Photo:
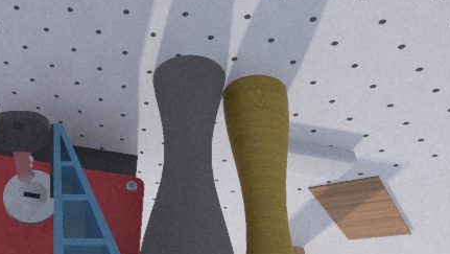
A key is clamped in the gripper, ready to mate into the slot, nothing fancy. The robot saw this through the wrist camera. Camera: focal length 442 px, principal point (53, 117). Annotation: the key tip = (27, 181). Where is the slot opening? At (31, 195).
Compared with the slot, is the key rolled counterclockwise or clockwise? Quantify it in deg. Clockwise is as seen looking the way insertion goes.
counterclockwise, 11 degrees
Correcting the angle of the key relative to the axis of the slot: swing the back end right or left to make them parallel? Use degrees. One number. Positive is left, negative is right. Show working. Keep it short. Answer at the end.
Tip at (27, 181)
30 mm back along its center line: (20, 136)
If it were straight, that would be at (23, 137)
The difference has a component of 2.0 px left
At about 3.12 px/mm, that's 2.0 / 3.12 = 0.6 mm
Its back end leans asin(0.6 / 30) = 1° that way, so its tip points right
Answer: -1
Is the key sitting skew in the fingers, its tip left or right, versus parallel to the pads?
right
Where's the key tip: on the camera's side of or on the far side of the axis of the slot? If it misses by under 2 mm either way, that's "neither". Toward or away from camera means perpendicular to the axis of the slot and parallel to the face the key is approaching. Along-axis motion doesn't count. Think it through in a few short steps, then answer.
Tip at (27, 181), slot at (31, 195)
Gap along the axis ≈ 14.1 mm
Pushed straight in, it lands at (29, 197)
Its miss has a component of 2.2 px towards the camera
Scale that way ≈ 2.27 px/mm
Offset = 2.2 / 2.27 = 1.0 mm
Answer: neither
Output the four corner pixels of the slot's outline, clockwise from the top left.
(24, 191), (40, 194), (39, 199), (23, 196)
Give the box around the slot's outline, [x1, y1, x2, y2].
[23, 191, 40, 199]
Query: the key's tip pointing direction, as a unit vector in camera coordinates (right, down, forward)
[0.03, 0.59, 0.80]
